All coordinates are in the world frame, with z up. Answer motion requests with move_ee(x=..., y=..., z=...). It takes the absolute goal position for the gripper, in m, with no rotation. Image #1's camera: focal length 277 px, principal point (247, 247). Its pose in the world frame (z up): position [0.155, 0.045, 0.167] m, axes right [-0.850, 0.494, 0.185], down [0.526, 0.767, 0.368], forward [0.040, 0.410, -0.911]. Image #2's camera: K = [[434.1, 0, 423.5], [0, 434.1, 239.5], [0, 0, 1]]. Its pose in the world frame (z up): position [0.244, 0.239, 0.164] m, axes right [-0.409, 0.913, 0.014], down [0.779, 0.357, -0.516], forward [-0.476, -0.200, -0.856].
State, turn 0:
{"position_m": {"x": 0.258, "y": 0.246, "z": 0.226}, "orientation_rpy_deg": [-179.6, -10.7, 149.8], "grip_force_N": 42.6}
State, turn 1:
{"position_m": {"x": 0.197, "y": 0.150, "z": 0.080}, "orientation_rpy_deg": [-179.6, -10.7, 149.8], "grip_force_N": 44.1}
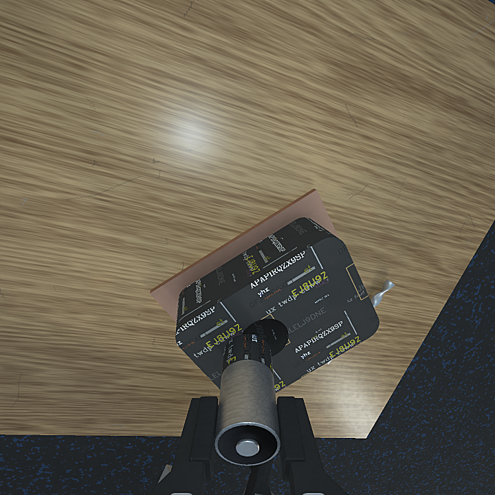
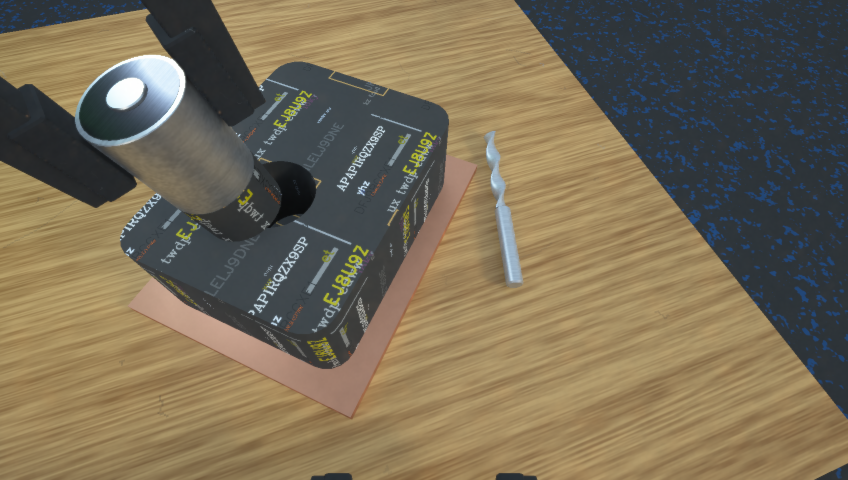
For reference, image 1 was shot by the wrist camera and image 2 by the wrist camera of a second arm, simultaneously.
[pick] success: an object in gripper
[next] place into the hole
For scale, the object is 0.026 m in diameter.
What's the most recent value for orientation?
[-179.6, -10.7, 149.8]
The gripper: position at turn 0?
{"x": 0.258, "y": 0.246, "z": 0.226}
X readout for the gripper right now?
0.197 m
